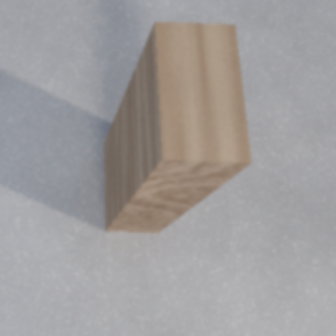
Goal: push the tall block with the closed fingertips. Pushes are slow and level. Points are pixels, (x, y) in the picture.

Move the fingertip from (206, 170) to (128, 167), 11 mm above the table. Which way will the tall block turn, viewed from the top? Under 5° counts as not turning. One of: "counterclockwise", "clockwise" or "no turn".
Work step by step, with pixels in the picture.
In the picture, it goes mostly left.
The center of mass is at (156, 149). Projected to the push's height, it's at (135, 178).
The push's line passes above the center of mass.
Pushing left, above the center of mass, turns it counterclockwise.
Answer: counterclockwise
